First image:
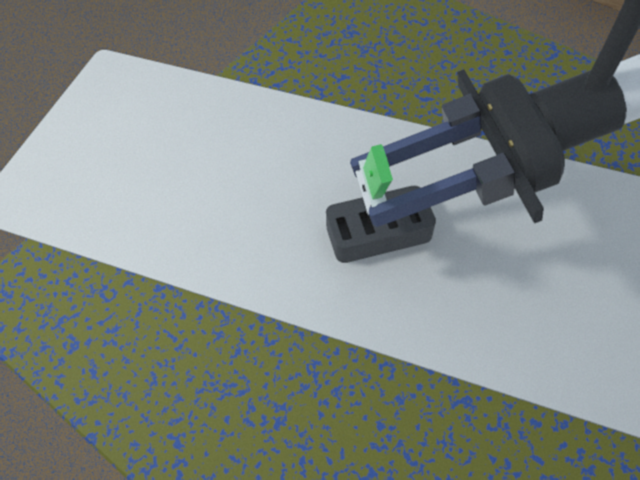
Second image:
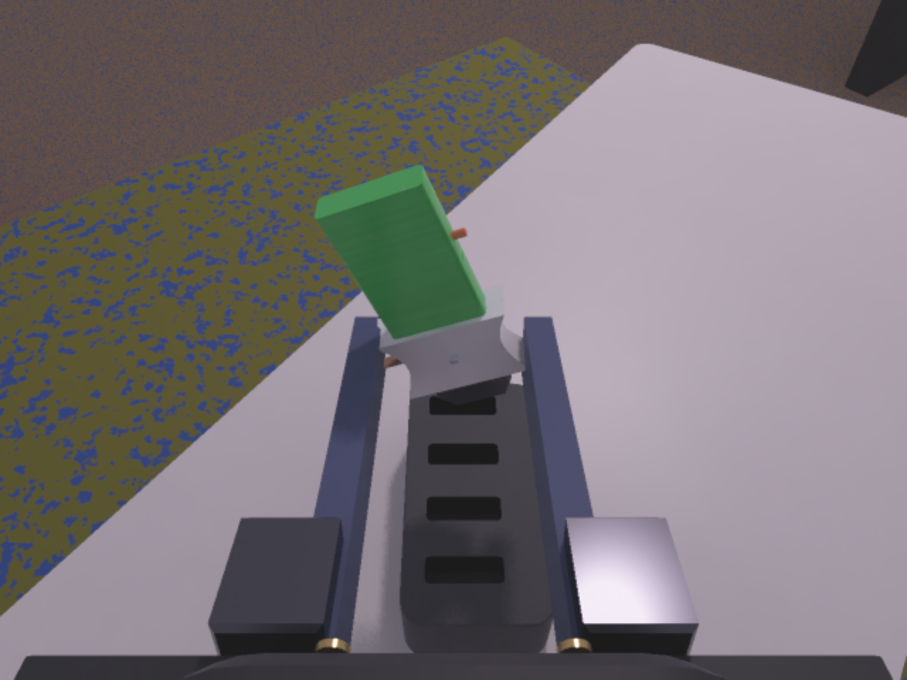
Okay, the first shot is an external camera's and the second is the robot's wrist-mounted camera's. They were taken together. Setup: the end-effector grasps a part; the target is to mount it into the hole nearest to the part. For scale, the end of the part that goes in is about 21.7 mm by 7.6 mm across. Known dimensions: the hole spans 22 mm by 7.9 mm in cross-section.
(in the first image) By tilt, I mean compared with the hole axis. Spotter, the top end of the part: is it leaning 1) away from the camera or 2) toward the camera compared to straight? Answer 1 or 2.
2
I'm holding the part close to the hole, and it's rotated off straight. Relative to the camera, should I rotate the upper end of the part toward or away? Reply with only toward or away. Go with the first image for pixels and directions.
away
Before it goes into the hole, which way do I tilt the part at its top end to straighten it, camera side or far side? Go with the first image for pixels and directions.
Far side
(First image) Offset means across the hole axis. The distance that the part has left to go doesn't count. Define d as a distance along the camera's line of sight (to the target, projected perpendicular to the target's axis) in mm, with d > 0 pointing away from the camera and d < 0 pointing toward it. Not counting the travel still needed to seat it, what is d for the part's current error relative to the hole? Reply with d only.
4
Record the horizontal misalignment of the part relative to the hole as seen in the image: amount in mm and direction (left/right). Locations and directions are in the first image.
1 mm left
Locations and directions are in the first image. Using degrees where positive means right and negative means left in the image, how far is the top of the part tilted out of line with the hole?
6°
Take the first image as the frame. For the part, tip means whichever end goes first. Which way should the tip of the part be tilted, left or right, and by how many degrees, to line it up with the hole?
Right, 6 degrees
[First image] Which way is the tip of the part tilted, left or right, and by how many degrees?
Left, 6 degrees
